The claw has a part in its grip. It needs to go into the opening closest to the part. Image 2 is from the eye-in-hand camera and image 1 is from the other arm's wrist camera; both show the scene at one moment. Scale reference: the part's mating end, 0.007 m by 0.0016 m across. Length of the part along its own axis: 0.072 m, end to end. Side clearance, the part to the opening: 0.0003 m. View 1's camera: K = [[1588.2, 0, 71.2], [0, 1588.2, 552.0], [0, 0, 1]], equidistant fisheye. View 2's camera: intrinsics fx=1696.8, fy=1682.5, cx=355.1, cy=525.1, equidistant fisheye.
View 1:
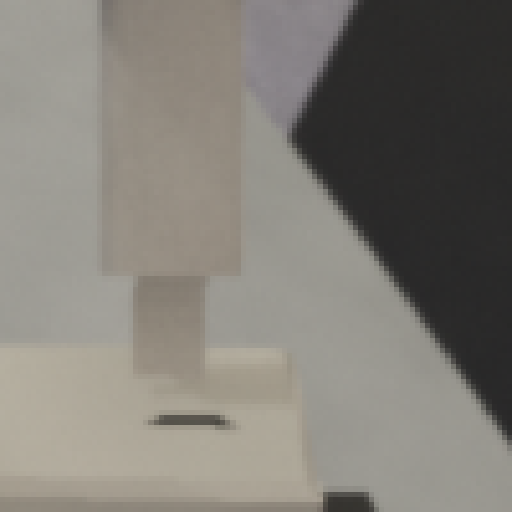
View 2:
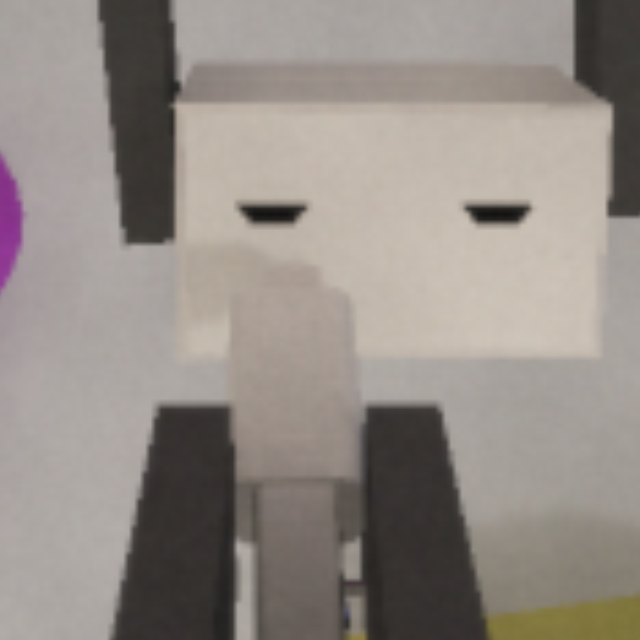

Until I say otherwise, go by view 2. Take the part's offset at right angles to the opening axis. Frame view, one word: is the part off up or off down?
down

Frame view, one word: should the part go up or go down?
up

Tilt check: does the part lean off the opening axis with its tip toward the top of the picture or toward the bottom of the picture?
Up

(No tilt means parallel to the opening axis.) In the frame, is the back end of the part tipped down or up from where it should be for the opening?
down

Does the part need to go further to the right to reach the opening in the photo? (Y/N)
N

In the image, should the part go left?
Yes
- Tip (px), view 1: (169, 376)
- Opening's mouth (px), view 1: (190, 419)
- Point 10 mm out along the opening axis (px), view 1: (194, 323)
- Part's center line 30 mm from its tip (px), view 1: (171, 73)
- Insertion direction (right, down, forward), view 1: [0.00, 0.85, 0.52]
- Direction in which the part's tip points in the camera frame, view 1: [0.00, 0.97, 0.23]
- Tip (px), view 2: (289, 271)
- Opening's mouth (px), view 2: (272, 214)
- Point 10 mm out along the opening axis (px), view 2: (271, 231)
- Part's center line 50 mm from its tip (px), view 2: (297, 545)
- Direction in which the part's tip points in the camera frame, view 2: [-0.05, -0.64, 0.76]
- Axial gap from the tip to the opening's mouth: 0.001 m
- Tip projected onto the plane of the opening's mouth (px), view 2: (289, 269)
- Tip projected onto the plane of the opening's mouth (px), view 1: (168, 389)

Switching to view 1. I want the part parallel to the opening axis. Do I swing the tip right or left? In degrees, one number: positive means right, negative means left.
-1
